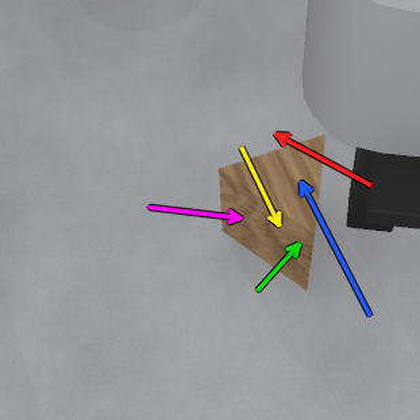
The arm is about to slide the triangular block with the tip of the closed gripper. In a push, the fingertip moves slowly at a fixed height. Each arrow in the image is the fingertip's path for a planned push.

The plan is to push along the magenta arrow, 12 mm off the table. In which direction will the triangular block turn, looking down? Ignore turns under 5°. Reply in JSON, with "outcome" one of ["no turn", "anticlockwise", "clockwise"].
{"outcome": "no turn"}
